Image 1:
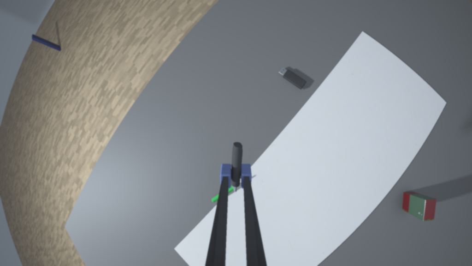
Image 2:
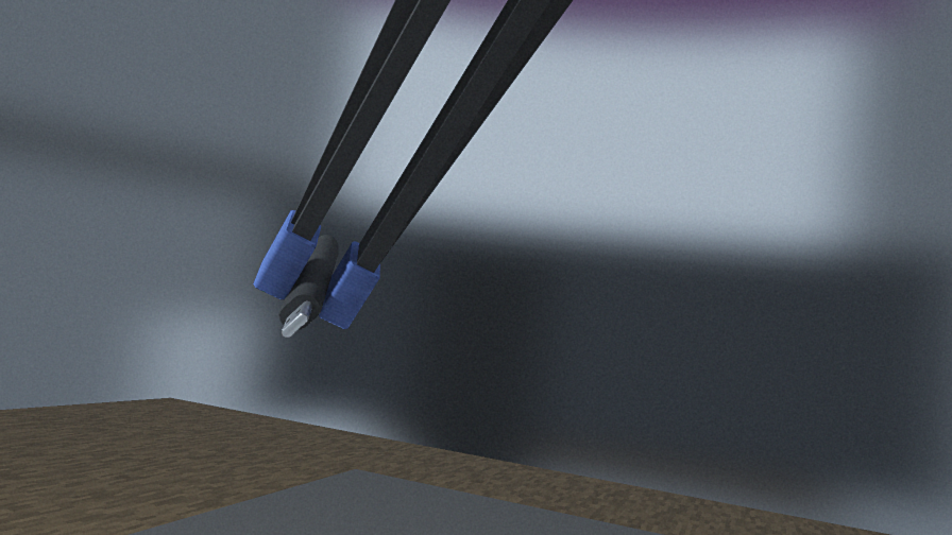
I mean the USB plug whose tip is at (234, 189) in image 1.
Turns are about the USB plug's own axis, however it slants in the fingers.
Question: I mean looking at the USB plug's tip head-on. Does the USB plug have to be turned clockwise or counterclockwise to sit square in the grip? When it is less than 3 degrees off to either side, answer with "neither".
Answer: counterclockwise
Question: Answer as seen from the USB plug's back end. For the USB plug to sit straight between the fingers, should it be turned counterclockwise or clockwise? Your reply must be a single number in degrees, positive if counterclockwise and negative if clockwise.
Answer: -15
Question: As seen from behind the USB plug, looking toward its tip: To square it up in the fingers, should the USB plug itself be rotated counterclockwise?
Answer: no
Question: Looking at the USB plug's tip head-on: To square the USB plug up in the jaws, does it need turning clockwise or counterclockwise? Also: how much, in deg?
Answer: counterclockwise, 15 degrees
